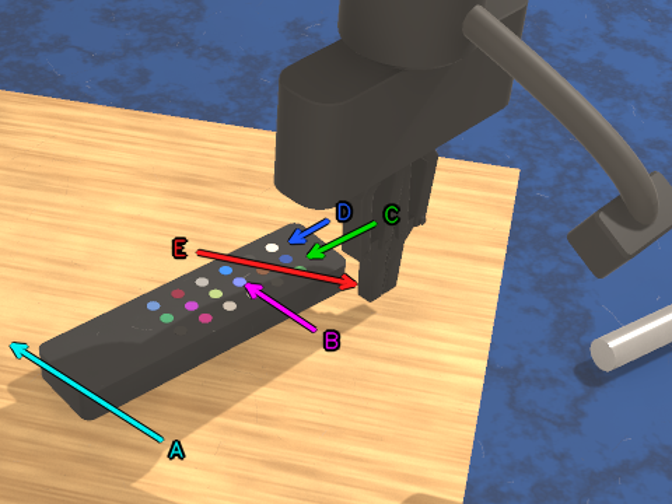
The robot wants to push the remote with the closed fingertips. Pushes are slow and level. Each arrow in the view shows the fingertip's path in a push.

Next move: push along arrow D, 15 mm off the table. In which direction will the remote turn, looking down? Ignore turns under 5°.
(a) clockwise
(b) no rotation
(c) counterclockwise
b
